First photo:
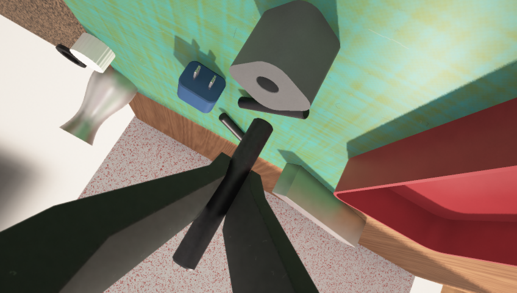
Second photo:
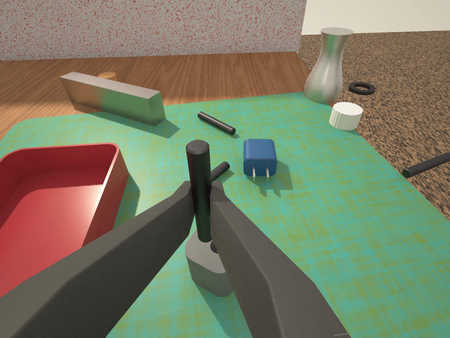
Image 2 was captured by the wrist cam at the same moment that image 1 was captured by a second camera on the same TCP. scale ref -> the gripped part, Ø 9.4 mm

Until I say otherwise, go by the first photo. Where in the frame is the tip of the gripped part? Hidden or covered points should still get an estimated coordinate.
[264, 123]
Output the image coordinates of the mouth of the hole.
[267, 85]
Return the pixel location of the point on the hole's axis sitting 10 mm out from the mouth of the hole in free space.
[256, 103]
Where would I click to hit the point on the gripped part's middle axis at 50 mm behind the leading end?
[201, 232]
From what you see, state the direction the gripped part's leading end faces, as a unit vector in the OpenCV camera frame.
[0.48, -0.84, 0.27]
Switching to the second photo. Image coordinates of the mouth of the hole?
[219, 245]
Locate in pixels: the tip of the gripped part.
[206, 235]
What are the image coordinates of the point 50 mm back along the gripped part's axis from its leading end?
[199, 169]
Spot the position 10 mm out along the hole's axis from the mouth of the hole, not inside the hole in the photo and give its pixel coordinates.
[218, 236]
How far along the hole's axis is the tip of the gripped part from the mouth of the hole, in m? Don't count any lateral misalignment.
0.0179 m
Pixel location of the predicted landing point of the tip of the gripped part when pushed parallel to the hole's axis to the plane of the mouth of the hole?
[208, 252]
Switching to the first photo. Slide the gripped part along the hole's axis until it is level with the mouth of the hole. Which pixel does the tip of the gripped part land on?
[283, 89]
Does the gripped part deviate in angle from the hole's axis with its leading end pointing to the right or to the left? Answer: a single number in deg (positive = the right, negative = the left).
1
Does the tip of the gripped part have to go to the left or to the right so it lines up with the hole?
left
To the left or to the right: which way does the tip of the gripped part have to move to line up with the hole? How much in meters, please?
left, 0.0070 m
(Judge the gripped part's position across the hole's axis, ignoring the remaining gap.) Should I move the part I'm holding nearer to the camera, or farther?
I should move it farther.
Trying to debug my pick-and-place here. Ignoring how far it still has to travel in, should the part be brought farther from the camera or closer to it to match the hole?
Farther
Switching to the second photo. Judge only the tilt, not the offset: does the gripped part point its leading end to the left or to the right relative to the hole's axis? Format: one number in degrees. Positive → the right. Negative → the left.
-1
